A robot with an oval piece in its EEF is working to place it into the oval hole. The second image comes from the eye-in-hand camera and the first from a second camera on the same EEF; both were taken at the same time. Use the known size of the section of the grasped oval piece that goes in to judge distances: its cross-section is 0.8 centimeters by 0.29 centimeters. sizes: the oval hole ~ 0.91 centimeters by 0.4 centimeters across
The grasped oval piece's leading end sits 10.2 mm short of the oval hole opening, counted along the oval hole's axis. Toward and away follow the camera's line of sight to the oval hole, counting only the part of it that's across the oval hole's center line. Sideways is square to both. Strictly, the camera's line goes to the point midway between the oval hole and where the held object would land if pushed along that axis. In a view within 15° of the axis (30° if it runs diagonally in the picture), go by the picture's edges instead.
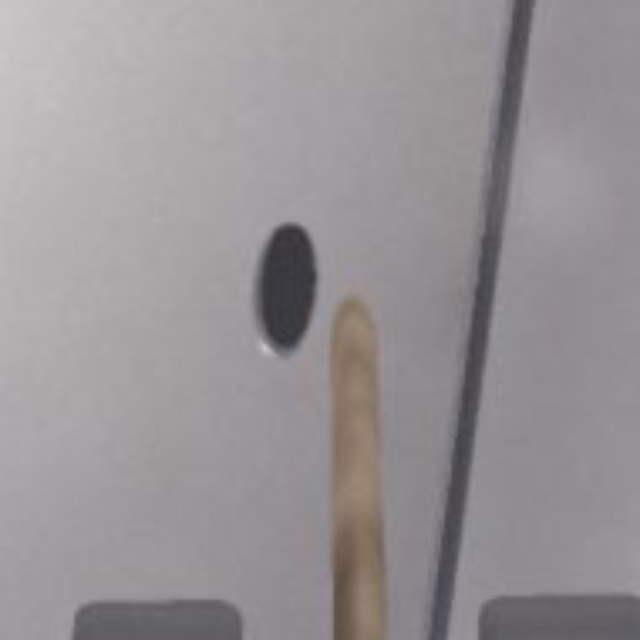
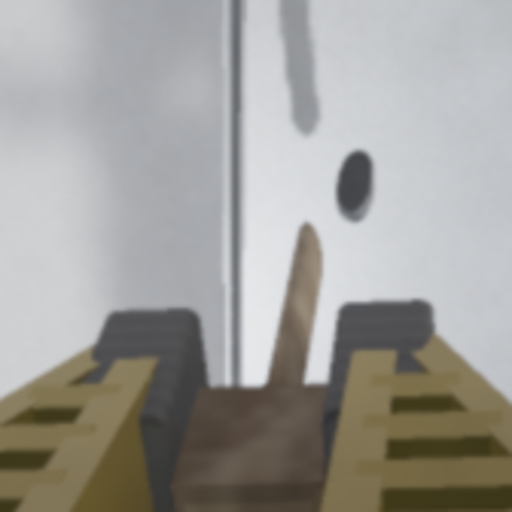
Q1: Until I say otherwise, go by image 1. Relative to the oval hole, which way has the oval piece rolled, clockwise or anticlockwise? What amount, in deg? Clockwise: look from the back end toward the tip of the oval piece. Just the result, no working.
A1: anticlockwise, 7°
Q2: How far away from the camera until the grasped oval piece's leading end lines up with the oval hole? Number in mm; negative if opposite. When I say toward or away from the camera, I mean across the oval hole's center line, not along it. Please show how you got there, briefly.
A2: Image 1: tip at [353, 342], oval hole at [285, 290]
Image 2: tip at [309, 256], oval hole at [356, 187]
Let g be the gap along the axis, d the offset away from image 1's camera, and s the offset to the right in image 1
s ≈ 5.5 mm
In image 1 it looks 0.3 mm out along the axis: 0.34 g + 0.94 d - 0.05 s = 0.3
In image 2 it looks 5.6 mm out along the axis: 0.62 g - 0.63 d - 0.47 s = 5.6
Solving: g = 10.1 mm, d = -3.0 mm
Answer: 3.0
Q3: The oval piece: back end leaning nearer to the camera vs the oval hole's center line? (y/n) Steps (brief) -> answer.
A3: Tip at [353, 342]
20 mm back along its center line: [358, 557]
If it were straight, that would be at [294, 456]
The difference has a component of 61.7 px further from the camera
At about 17.04 px/mm, that's 61.7 / 17.04 = 3.6 mm
Its back end leans asin(3.6 / 20) = 10° that way, so its tip points nearer to the camera
Answer: no
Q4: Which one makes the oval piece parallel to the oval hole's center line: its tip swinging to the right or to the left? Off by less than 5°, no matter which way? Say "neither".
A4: right
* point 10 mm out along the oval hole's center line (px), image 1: [255, 336]
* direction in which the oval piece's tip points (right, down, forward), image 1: [0.02, -0.47, 0.88]
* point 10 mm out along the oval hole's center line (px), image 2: [369, 247]
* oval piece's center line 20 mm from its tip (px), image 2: [293, 342]
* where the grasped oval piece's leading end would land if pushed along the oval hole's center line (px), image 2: [298, 194]
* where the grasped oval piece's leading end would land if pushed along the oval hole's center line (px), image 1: [377, 295]
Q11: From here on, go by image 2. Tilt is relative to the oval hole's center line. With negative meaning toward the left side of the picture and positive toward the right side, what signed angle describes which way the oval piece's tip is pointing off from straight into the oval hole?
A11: +8°
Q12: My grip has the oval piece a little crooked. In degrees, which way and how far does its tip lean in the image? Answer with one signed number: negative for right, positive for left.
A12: -8°
